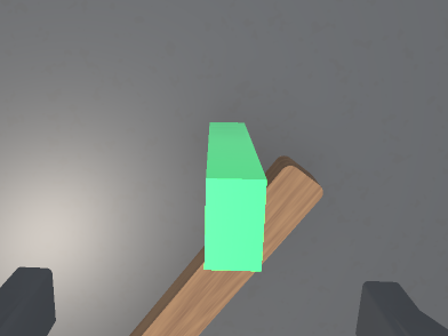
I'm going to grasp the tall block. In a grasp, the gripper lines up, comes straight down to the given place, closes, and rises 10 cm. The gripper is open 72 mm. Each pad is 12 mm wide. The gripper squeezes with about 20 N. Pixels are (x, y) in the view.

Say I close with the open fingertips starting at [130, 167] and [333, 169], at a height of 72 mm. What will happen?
It's held firmly, and lifts cleanly.
